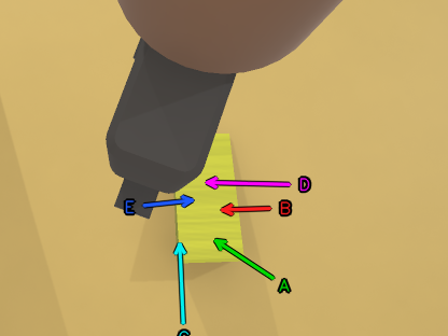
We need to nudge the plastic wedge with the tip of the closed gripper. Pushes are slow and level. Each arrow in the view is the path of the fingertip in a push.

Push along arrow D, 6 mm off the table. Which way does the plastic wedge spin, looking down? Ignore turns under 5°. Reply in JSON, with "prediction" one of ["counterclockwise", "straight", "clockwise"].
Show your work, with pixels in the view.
The push goes from (288, 184) to (207, 182).
In the view, it goes mostly left.
The center of mass is at (205, 212).
The push's line passes above the center of mass.
Pushing left, above the center of mass, turns it counterclockwise.
Answer: {"prediction": "counterclockwise"}
